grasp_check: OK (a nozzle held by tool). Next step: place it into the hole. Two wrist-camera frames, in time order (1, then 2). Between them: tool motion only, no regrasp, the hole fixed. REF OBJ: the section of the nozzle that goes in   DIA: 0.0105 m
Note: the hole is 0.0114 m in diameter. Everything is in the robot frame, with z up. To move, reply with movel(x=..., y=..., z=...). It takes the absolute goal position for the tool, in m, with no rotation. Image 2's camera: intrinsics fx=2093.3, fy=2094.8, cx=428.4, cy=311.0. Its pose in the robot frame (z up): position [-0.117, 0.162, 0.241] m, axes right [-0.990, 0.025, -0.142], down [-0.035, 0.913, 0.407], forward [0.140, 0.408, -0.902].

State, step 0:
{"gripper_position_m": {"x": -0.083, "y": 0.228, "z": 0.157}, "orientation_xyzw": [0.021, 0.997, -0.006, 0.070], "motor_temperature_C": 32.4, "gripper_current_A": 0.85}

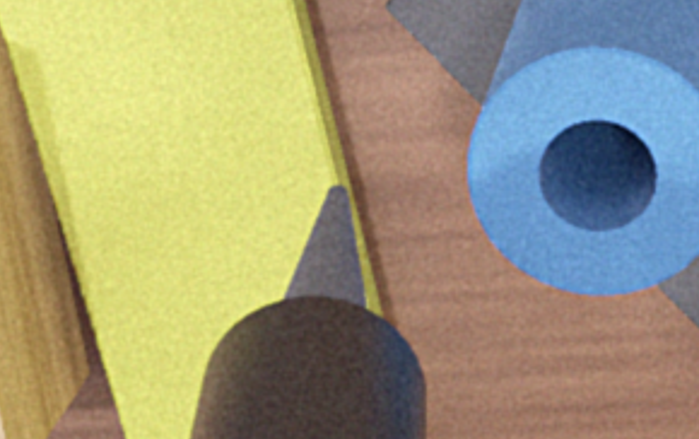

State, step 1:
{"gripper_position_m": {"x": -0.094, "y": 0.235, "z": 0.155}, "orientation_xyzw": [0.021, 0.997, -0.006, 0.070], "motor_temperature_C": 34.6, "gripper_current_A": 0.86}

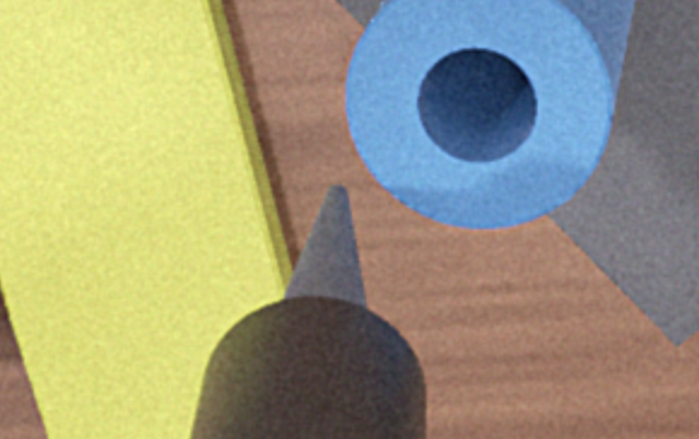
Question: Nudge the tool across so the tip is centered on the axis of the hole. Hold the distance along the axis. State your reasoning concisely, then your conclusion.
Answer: Now at {"x": -0.094, "y": 0.235, "z": 0.155}
Move by {"x": -0.014, "y": -0.009, "z": 0.000}
x: -0.094 - 0.014 = -0.108
y: 0.235 - 0.009 = 0.226
z: 0.155 + 0.000 = 0.155
Answer: movel(x=-0.108, y=0.226, z=0.155)
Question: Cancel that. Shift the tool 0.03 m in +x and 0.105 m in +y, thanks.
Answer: movel(x=-0.064, y=0.340, z=0.155)
